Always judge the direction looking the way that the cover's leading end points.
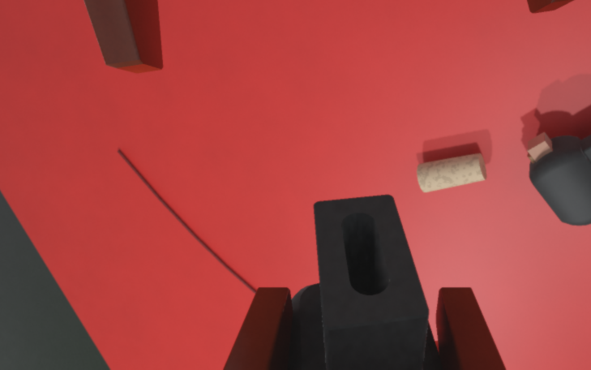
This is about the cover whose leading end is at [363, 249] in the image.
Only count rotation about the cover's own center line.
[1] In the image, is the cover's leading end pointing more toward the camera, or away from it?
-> Toward

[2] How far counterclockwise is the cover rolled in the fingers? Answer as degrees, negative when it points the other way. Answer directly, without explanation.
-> -9
